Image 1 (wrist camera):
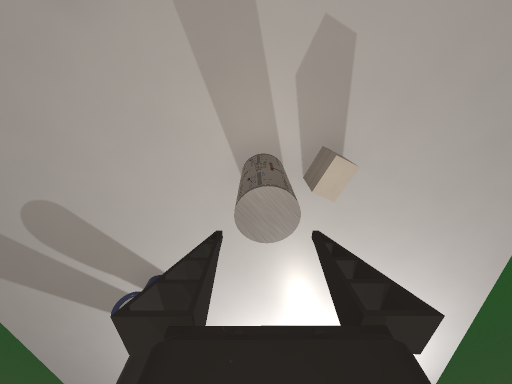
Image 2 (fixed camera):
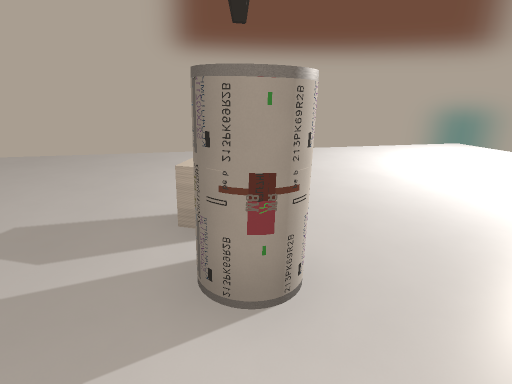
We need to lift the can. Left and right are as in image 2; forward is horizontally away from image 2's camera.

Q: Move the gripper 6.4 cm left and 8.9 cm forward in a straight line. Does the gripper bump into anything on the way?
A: No.
